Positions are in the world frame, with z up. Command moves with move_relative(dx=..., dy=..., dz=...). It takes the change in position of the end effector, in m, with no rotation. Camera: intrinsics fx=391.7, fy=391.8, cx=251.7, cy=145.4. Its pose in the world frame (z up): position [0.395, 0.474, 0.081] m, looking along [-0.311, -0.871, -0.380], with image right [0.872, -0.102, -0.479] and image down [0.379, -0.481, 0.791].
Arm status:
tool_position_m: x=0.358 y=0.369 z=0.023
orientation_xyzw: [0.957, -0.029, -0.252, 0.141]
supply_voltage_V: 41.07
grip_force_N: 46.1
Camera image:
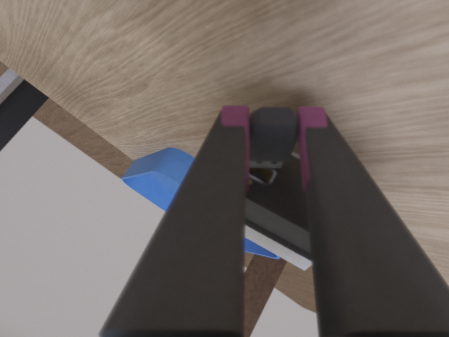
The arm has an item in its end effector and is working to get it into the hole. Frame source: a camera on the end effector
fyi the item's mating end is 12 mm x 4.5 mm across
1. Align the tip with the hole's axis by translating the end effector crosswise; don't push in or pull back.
move_relative(dx=-0.002, dy=0.000, dz=0.004)

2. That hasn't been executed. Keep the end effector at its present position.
move_relative(dx=0.000, dy=0.000, dz=0.000)
